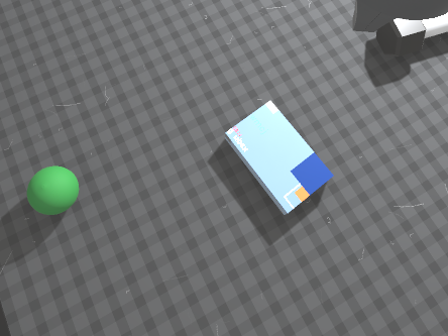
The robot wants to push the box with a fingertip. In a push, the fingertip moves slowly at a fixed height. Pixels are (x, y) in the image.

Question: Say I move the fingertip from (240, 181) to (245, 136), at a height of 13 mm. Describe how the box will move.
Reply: It slides, and turns clockwise by about 25° (seen from above).
